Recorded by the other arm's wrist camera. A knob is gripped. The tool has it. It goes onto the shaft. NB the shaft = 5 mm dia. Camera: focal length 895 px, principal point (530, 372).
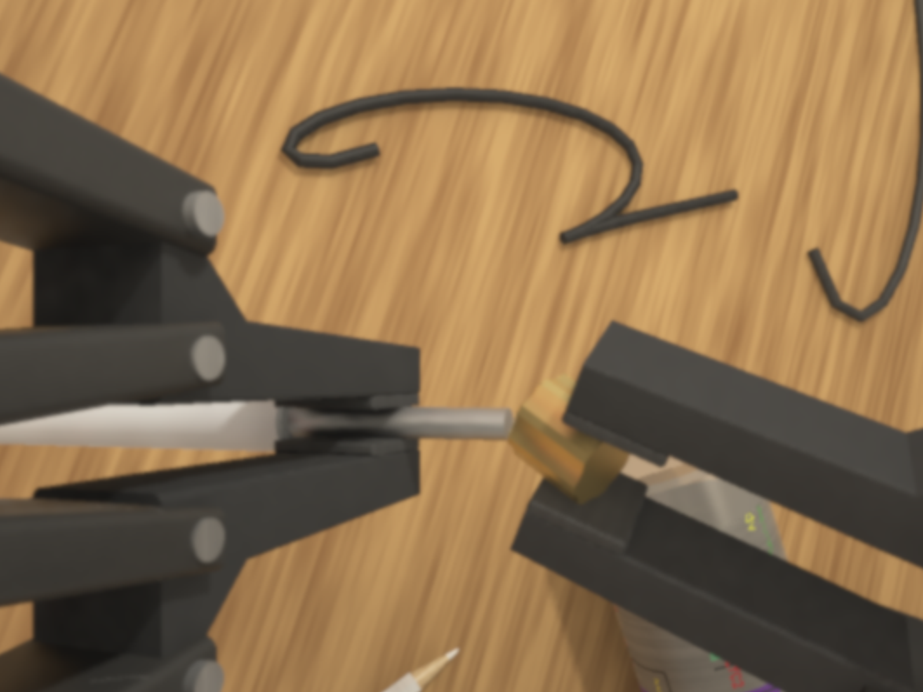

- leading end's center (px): (539, 413)
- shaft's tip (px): (508, 424)
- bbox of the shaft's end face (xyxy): [503, 408, 513, 440]
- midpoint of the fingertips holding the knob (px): (560, 434)
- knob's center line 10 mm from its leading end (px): (589, 450)
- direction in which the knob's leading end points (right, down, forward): [-0.72, -0.52, 0.46]
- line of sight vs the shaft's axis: 73 deg
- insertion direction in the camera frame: [-0.96, 0.00, 0.27]
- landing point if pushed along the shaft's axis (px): (507, 413)

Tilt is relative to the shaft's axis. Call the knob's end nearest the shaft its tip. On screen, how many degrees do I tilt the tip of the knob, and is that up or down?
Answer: 32°, down

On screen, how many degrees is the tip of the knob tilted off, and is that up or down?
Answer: 32°, up

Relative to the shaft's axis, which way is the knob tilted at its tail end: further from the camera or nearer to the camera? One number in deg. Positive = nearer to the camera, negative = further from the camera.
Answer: 15
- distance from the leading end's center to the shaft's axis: 2 mm
